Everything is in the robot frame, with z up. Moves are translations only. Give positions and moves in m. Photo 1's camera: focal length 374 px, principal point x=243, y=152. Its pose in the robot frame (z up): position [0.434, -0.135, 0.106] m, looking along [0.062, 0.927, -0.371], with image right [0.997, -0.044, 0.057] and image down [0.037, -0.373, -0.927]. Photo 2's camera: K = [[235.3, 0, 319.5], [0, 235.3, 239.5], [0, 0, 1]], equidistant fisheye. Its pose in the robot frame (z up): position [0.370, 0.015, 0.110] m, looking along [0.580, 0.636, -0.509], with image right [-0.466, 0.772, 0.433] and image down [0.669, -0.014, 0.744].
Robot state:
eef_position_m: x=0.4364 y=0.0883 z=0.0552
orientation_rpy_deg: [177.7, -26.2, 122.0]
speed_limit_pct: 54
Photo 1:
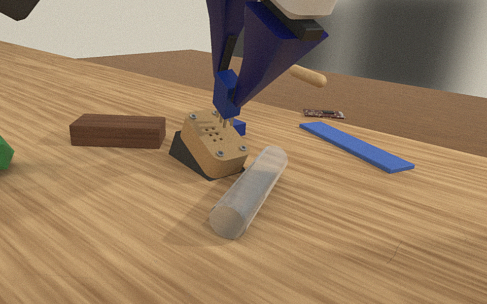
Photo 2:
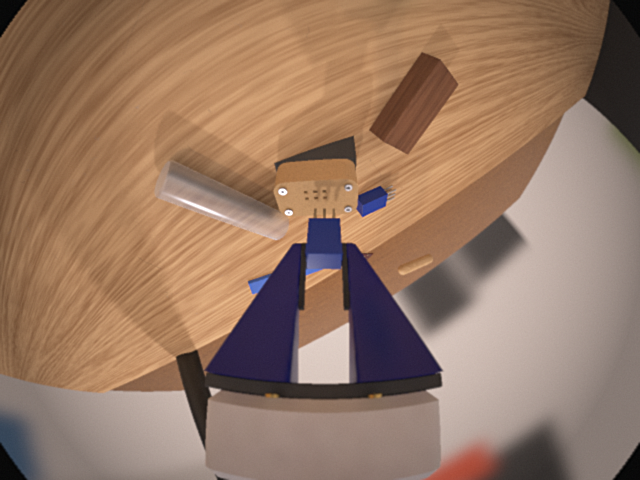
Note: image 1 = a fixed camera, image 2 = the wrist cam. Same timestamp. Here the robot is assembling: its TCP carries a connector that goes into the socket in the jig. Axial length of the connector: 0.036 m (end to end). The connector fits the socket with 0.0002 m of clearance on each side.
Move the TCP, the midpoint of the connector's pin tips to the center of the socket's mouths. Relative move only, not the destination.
x=-0.0063 y=-0.0063 z=-0.0073
